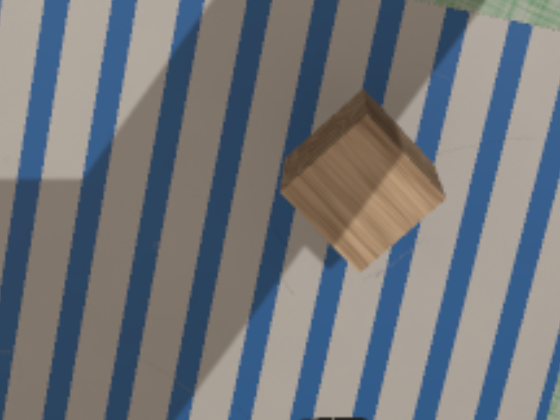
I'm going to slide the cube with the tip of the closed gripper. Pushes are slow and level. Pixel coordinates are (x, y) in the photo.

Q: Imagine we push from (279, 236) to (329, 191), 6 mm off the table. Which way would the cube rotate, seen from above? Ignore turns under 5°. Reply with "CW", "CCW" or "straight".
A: straight
